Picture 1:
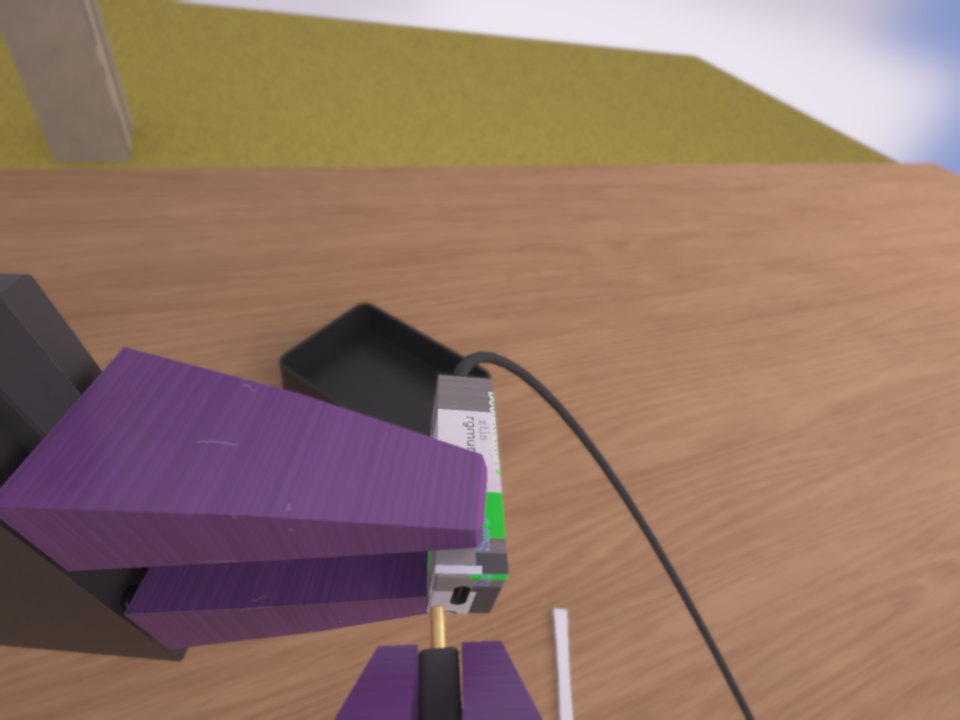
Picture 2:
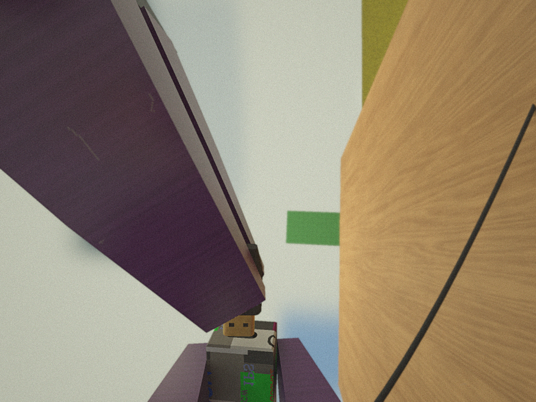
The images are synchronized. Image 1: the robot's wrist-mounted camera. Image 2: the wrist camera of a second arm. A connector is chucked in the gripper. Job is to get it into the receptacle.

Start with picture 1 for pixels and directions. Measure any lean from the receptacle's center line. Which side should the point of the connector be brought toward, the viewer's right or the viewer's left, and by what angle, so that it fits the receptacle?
The viewer's right, 3°
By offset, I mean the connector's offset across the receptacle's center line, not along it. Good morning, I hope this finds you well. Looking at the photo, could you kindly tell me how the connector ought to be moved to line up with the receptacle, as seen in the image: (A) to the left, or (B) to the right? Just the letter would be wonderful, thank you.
B
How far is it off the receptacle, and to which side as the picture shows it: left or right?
4 mm to the left
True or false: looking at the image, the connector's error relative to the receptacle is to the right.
False
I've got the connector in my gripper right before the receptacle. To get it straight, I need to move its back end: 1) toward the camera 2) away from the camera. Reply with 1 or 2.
1
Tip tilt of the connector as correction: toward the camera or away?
As correction, the tip should be tilted 2° away from the camera.
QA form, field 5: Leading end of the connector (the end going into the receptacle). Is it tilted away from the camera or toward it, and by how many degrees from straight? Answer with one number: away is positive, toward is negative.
-2°
